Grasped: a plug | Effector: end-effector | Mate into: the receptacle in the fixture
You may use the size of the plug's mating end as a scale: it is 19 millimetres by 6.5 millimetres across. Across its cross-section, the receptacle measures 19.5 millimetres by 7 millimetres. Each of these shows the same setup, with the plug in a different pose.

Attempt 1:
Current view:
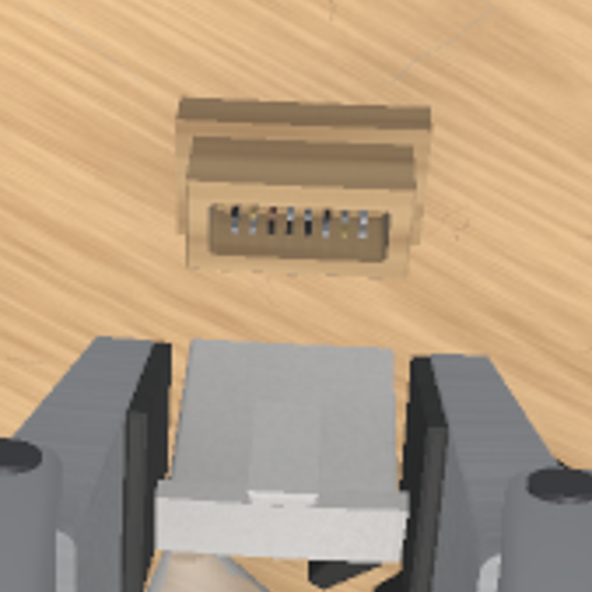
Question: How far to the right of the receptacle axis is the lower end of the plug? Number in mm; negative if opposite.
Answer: 0.0
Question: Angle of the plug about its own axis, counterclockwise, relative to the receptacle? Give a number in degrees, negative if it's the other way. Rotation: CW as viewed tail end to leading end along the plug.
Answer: 0
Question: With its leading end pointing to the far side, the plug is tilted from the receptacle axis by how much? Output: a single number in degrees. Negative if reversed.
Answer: 0
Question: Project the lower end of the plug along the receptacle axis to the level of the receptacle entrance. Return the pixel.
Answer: (298, 233)

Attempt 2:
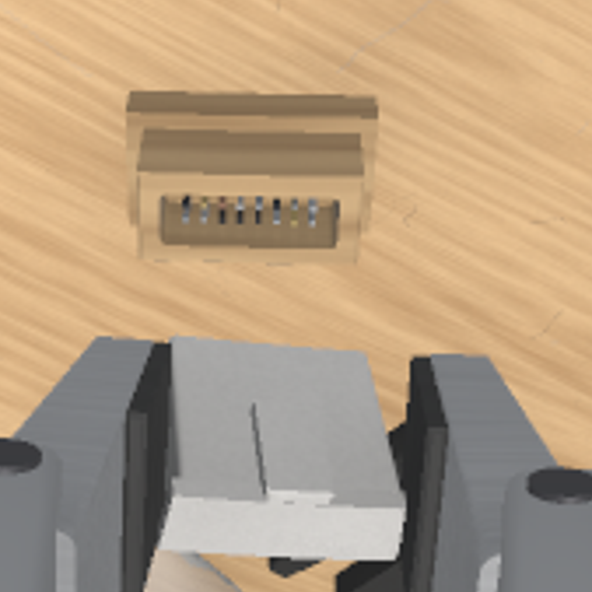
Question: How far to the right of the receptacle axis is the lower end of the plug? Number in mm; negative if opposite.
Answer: 1.8
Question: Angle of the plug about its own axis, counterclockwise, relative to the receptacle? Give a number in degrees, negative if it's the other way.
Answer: -11
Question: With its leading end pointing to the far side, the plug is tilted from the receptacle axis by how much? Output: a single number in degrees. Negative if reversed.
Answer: 0
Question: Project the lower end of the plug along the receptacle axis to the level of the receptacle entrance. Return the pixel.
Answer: (265, 222)

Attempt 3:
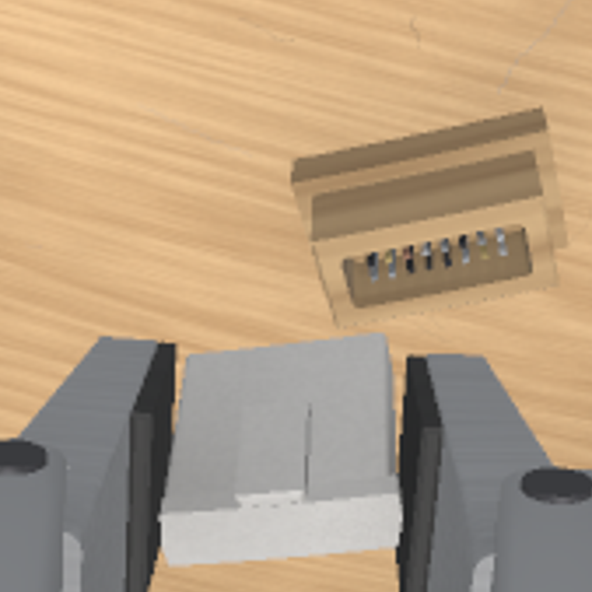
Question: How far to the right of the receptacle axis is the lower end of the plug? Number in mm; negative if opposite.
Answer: -14.7
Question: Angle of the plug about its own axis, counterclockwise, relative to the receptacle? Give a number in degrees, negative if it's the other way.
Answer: -3
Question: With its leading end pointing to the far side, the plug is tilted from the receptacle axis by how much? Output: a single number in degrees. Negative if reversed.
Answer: -1
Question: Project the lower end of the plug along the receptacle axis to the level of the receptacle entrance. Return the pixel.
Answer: (297, 265)

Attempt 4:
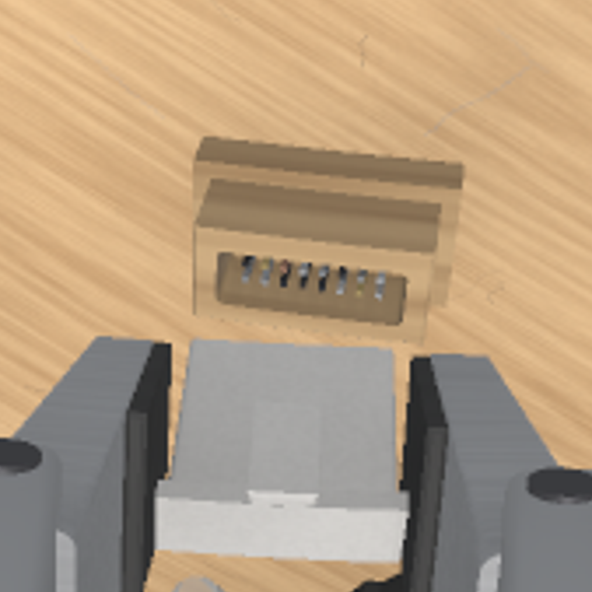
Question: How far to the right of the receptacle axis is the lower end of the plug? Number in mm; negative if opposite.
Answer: 0.0
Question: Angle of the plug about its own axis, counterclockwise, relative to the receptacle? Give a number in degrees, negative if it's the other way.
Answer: 0
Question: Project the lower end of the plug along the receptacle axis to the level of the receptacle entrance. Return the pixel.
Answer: (309, 288)

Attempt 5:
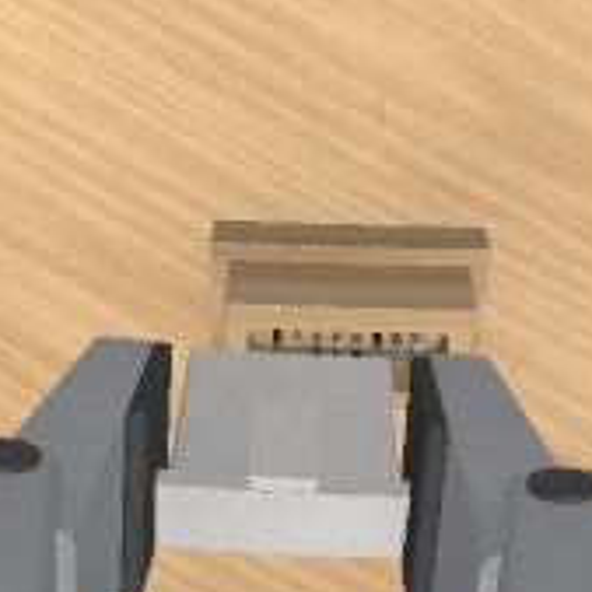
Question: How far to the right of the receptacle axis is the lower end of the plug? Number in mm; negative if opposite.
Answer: -5.6
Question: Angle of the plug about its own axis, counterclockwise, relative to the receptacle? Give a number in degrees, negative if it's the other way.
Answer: -1
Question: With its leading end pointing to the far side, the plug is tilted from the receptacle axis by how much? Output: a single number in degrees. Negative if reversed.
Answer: -2
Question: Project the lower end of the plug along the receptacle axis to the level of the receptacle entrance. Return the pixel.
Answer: (290, 357)

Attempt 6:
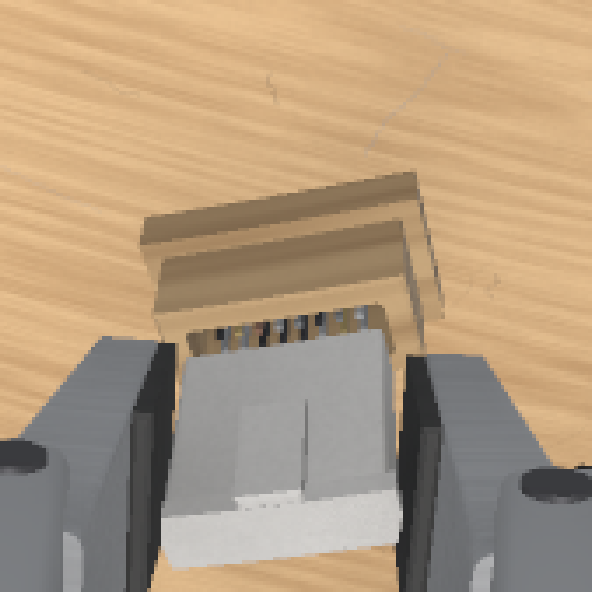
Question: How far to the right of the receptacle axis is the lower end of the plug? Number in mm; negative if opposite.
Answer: 0.0
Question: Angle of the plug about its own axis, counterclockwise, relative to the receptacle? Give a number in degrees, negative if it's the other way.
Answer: 0
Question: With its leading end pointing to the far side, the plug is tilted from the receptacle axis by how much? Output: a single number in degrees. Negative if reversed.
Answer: 0
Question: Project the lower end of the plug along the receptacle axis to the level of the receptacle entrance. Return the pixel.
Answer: (290, 344)

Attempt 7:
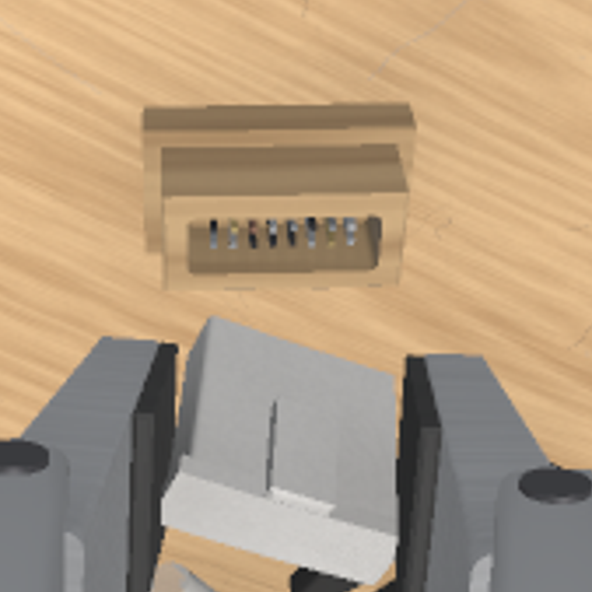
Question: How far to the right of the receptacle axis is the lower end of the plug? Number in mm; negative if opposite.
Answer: -0.7
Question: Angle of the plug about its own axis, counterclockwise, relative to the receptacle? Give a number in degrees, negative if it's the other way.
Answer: -21
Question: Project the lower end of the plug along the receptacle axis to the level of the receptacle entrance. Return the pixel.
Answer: (281, 282)

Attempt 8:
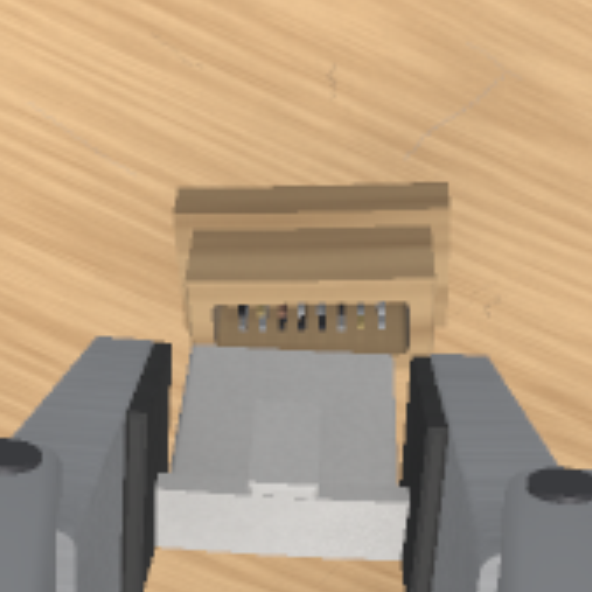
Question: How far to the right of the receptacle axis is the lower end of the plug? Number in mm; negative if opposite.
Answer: -1.7
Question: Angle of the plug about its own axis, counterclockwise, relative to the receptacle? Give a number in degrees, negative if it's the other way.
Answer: -5
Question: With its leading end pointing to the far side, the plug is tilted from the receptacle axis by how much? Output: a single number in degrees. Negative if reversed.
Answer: 4
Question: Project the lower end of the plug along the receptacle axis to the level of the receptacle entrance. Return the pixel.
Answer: (293, 325)
